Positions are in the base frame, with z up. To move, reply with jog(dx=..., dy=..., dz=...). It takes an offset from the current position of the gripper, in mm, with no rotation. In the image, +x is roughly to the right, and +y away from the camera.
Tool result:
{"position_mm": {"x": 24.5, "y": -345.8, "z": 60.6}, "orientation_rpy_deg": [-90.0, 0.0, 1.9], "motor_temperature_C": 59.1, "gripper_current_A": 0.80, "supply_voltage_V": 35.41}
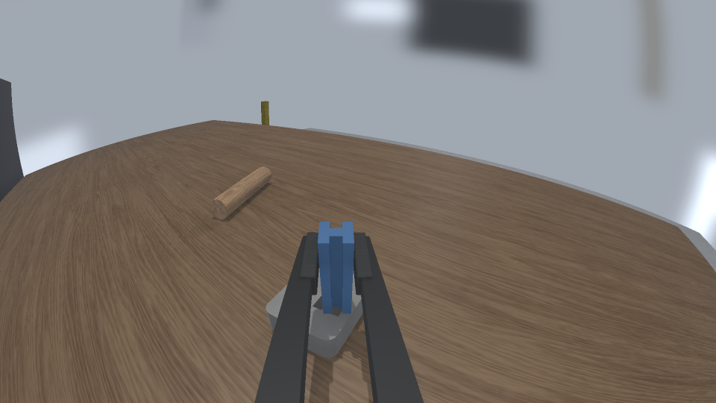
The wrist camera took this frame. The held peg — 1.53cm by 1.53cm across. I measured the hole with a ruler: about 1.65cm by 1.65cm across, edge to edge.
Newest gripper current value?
0.80 A

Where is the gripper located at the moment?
{"x": 24.5, "y": -345.8, "z": 60.6}
